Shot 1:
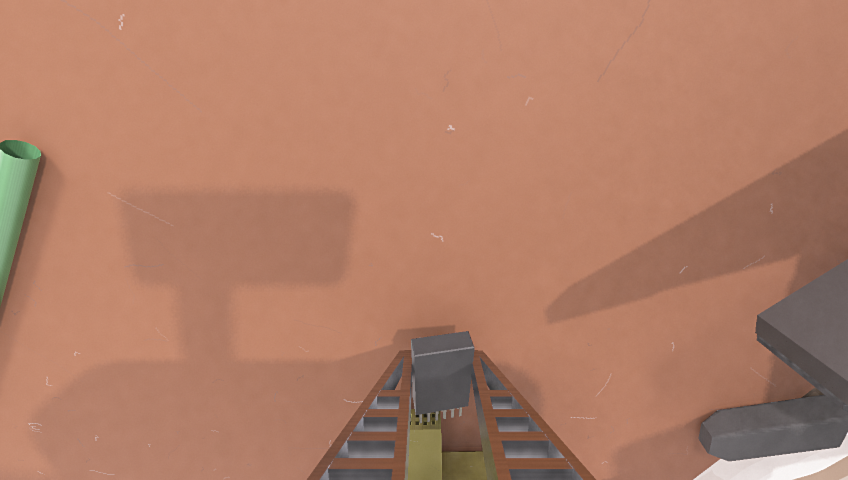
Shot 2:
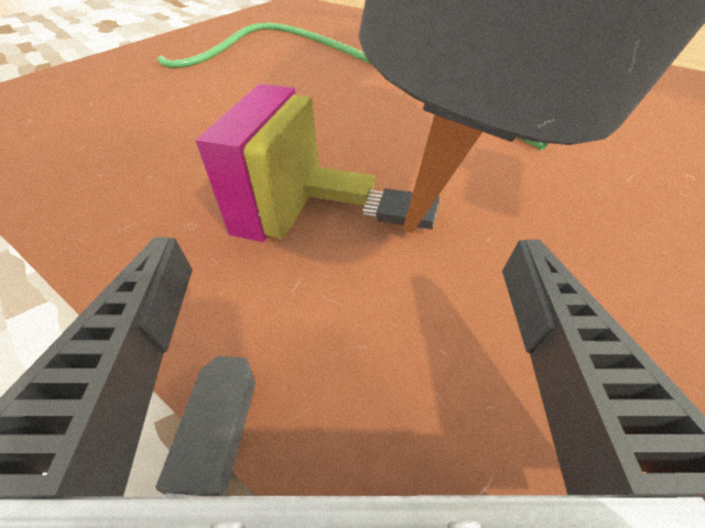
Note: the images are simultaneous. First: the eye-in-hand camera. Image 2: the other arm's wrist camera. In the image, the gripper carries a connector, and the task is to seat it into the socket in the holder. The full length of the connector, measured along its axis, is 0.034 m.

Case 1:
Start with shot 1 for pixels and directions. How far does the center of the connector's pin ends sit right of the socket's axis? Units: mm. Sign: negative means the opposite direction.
8.4
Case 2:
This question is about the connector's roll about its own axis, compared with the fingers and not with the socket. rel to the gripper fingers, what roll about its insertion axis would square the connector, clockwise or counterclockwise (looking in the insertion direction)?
clockwise
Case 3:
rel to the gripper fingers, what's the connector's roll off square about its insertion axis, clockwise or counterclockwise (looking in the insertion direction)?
counterclockwise
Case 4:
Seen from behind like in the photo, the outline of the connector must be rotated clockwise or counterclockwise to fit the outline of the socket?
clockwise
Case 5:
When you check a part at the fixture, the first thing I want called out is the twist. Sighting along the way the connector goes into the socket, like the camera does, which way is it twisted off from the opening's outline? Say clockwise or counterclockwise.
counterclockwise
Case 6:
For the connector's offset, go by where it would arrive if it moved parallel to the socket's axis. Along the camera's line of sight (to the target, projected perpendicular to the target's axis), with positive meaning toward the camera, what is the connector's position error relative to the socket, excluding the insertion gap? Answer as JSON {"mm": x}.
{"mm": -0.7}
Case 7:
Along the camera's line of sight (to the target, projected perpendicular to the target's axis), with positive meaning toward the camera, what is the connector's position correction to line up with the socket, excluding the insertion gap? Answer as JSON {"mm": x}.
{"mm": 0.7}
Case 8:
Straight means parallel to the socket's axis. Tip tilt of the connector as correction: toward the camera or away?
As correction, the tip should be tilted 3° toward the camera.
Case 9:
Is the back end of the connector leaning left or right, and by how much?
Right, 2°
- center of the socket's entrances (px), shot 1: (413, 419)
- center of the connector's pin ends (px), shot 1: (439, 414)
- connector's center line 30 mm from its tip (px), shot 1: (442, 352)
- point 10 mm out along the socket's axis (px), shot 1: (411, 399)
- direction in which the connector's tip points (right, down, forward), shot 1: [0.00, 0.83, 0.56]
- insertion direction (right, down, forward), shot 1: [0.04, 0.86, 0.51]
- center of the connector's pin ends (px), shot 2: (367, 202)
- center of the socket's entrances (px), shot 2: (370, 190)
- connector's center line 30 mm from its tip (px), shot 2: (427, 211)
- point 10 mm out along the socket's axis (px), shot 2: (389, 193)
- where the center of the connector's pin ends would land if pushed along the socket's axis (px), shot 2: (366, 202)
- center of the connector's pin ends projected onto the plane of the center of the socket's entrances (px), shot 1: (439, 415)
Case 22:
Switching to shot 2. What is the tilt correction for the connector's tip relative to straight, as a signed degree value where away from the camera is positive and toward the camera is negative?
-4°
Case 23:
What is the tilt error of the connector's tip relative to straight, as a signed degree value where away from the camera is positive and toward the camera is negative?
+4°
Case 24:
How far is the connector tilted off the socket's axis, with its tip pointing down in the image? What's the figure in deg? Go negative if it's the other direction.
1
